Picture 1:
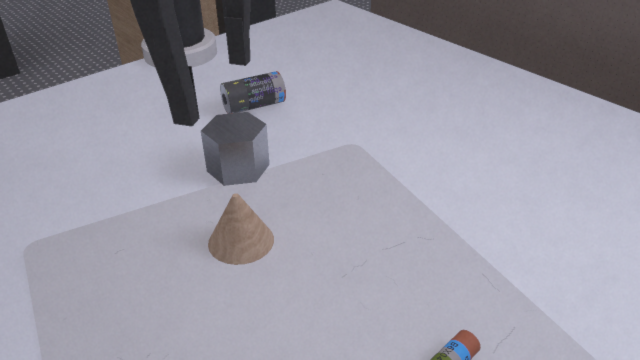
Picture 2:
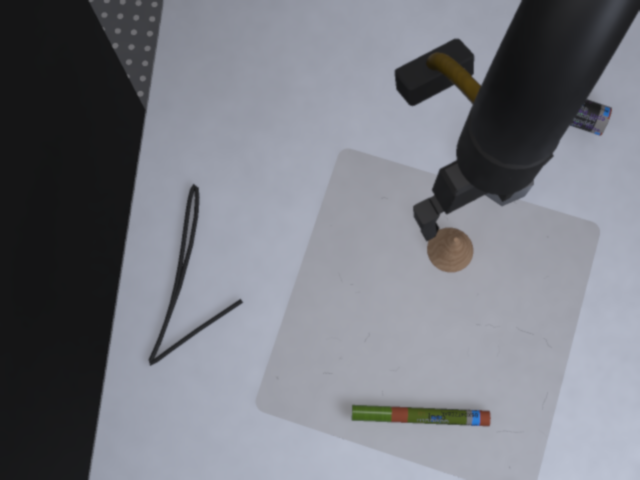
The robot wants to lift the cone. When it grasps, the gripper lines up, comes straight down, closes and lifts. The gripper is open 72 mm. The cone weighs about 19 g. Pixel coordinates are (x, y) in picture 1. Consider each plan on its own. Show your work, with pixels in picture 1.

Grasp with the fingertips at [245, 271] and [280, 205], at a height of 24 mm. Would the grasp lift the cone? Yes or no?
Way in: clear.
Between the pads: nothing. They close 7 mm to the side of it.
Answer: No

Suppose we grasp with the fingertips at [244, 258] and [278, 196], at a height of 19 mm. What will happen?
Way in: clear.
The fingers overlap it by 5 mm from their tips.
They only catch its edge, so the first finger pushes it aside.
Answer: A finger catches its edge, and pushes it aside.
